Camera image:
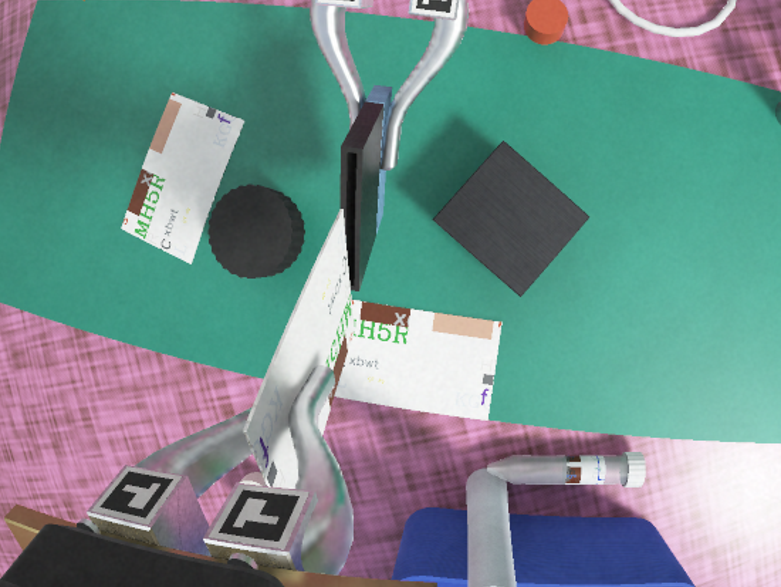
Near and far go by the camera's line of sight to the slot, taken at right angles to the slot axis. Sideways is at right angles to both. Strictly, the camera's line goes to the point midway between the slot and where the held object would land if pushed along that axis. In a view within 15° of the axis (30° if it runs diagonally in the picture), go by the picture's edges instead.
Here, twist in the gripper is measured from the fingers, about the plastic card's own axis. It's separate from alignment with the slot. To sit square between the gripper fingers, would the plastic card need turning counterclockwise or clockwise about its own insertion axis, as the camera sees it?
Counterclockwise

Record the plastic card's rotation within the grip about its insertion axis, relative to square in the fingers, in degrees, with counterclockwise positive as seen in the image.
-8°

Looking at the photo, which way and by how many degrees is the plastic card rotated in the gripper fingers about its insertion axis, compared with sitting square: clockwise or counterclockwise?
clockwise, 8°

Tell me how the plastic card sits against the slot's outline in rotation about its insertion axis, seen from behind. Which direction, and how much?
Counterclockwise, 4 degrees

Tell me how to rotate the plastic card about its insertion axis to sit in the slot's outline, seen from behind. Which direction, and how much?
Clockwise, 4 degrees

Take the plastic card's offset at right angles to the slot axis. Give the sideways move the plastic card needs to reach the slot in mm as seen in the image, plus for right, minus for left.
-5.0 mm

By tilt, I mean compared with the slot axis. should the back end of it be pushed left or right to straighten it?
right

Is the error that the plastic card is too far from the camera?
Yes

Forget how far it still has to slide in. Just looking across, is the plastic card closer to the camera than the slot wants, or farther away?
farther away

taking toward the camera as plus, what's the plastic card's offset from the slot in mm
-13.6 mm
